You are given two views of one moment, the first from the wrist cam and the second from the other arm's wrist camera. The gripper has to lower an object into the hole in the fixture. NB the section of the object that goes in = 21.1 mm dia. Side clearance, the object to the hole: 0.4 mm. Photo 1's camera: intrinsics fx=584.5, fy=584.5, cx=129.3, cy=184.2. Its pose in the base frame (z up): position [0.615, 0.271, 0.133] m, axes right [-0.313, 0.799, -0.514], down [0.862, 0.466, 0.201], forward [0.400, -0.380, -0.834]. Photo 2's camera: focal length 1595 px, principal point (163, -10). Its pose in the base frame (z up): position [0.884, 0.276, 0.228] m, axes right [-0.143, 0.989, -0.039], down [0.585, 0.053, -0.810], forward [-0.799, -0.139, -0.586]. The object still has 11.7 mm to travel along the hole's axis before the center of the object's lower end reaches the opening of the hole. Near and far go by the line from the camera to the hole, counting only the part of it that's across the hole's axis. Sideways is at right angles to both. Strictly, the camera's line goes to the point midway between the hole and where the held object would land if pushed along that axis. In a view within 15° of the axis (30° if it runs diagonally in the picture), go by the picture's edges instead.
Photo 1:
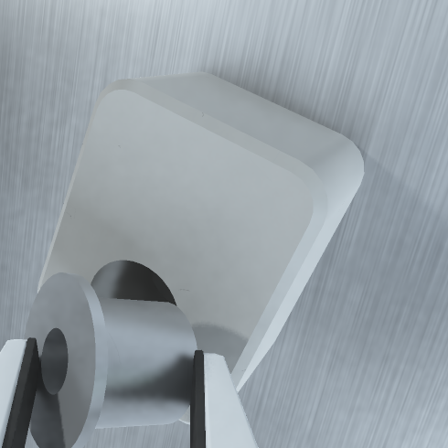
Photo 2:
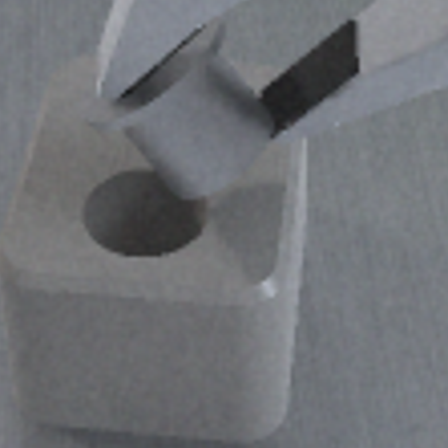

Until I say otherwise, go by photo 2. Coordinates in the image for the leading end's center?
(222, 152)
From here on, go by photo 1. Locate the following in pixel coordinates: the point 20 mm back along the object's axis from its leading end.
(61, 360)
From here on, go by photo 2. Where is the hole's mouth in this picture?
(145, 211)
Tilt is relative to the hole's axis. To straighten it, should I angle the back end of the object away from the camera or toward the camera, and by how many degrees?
Toward the camera, 11 degrees
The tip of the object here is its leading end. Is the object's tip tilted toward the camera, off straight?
Yes.
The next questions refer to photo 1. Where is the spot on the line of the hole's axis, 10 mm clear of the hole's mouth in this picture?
(105, 330)
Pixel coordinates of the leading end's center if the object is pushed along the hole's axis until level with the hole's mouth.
(190, 334)
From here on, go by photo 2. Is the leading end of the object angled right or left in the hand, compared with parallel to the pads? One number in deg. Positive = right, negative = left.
57
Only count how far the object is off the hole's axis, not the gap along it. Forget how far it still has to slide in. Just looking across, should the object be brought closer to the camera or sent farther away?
closer
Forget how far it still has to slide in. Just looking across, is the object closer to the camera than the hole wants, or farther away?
farther away
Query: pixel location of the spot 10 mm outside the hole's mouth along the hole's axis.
(143, 167)
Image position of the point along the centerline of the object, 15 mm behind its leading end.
(170, 88)
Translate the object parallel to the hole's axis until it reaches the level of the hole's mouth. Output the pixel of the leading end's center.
(223, 204)
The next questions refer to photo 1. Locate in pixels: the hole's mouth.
(131, 310)
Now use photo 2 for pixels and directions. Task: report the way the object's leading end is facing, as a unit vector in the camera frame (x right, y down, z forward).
[0.58, 0.74, 0.35]
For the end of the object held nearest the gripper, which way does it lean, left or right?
left
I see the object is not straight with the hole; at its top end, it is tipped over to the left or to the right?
It is tipped to the left.
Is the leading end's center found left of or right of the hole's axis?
Right
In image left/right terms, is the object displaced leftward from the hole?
No
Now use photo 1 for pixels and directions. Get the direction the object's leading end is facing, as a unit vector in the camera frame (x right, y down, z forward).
[0.85, 0.16, 0.50]
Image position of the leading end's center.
(162, 361)
